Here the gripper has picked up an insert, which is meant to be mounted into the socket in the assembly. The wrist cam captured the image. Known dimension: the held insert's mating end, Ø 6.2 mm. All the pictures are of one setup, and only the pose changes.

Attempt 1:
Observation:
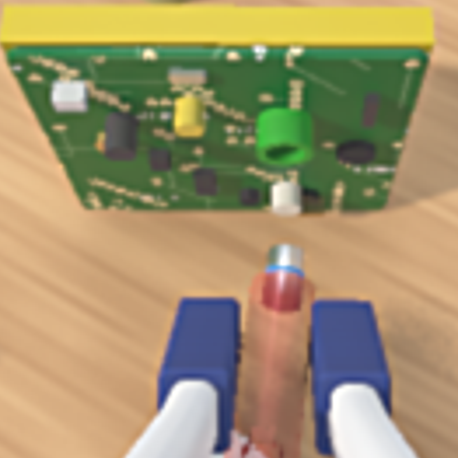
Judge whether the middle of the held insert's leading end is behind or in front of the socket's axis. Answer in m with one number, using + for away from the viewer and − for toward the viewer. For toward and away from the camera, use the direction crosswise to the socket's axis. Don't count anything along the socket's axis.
-0.0096
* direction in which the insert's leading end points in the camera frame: [0.13, -0.80, 0.59]

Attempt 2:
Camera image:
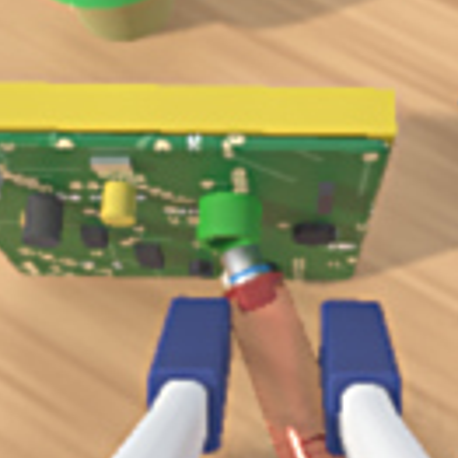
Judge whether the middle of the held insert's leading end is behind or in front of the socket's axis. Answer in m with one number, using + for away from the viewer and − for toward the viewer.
-0.0013
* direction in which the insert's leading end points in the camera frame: [-0.35, -0.86, 0.37]
